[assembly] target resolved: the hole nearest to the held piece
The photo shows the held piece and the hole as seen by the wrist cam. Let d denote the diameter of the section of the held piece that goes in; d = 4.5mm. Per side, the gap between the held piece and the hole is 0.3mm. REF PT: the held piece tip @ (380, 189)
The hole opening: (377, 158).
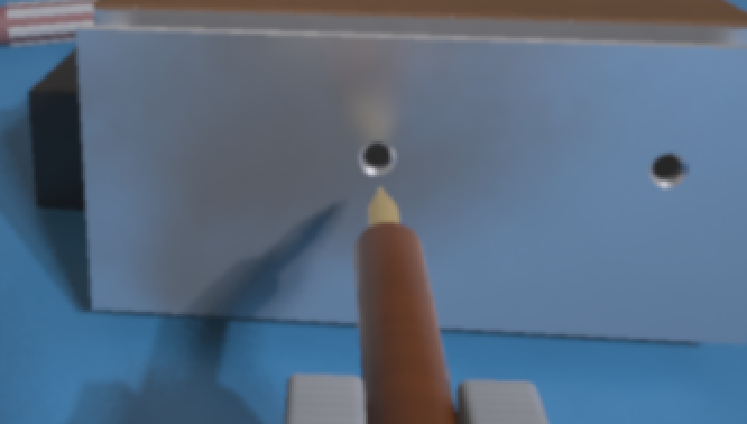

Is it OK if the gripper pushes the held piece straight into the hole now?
No. Move the held piece 1.3 mm toward the viewer. Then push it straight in.
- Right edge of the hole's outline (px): (392, 156)
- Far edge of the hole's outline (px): (379, 171)
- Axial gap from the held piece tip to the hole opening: 8.6 mm
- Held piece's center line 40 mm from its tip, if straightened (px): (402, 361)
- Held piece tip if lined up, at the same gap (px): (380, 182)
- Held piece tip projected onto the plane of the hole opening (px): (376, 165)
